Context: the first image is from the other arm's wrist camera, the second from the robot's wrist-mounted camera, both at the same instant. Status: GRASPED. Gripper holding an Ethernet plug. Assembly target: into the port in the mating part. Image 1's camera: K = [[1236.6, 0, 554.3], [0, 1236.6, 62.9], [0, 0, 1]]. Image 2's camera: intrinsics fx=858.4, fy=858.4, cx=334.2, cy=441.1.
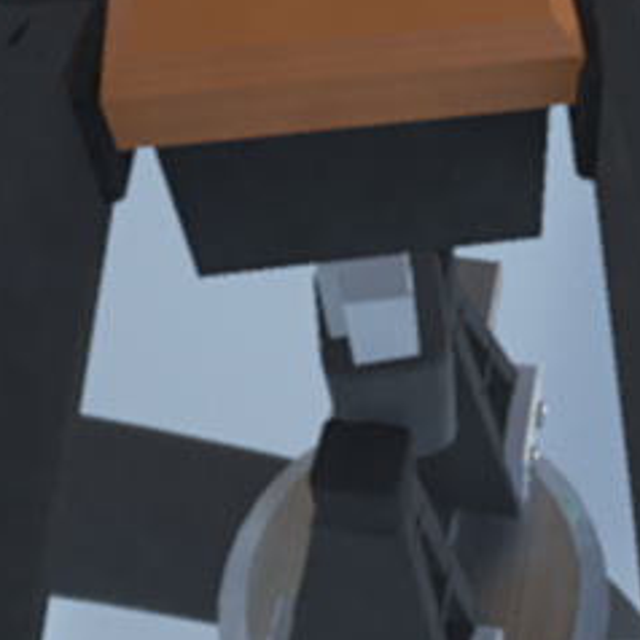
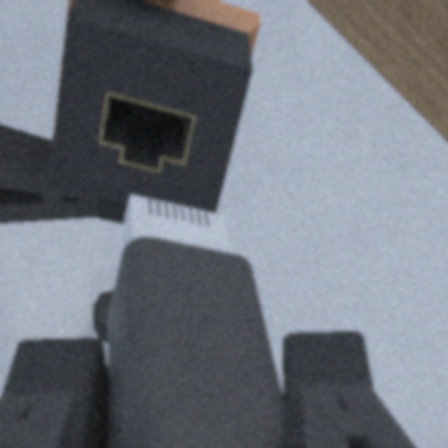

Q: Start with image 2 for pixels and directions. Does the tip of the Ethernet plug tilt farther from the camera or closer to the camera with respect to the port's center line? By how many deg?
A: 0.2° closer

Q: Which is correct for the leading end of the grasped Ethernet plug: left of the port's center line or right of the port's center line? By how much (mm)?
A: 4.4 mm right

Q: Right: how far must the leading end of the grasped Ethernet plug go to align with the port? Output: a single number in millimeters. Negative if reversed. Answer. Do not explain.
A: -4.4

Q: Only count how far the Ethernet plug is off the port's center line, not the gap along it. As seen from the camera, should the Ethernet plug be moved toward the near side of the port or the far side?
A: near

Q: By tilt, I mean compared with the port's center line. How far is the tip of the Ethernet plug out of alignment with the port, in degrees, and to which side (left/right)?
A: 5.3 degrees, left
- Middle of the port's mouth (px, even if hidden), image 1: (362, 120)
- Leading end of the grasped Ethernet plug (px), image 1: (371, 245)
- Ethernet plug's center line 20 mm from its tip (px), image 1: (384, 327)
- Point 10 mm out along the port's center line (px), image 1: (371, 191)
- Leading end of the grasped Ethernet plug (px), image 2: (171, 227)
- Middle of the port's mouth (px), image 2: (147, 129)
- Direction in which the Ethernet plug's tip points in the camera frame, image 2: [-0.20, -0.68, 0.70]
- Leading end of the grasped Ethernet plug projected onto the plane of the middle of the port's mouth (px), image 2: (177, 142)
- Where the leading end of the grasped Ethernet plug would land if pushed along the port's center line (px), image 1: (349, 77)

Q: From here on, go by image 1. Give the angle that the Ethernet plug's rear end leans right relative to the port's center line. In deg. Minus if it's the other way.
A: 0.5

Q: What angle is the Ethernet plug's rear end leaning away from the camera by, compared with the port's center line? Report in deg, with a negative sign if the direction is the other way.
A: 5.2

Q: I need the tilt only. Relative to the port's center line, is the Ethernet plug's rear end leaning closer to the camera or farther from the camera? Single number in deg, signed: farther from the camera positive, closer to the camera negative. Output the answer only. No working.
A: 5.2
